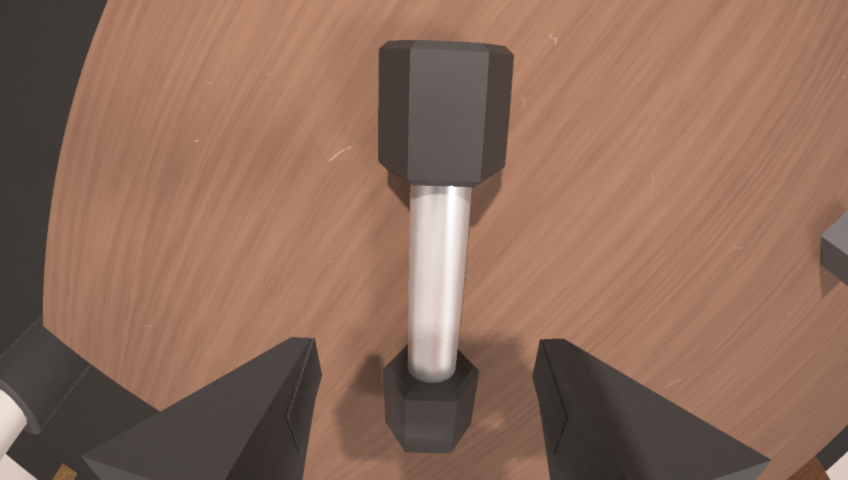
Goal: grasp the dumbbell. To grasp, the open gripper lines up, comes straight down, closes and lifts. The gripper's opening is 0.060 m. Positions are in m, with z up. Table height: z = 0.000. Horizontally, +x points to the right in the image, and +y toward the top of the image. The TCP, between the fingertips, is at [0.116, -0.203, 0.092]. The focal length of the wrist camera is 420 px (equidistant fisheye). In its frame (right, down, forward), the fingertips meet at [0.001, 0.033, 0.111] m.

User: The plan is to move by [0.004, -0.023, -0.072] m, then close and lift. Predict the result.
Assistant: It's held firmly, and lifts cleanly.
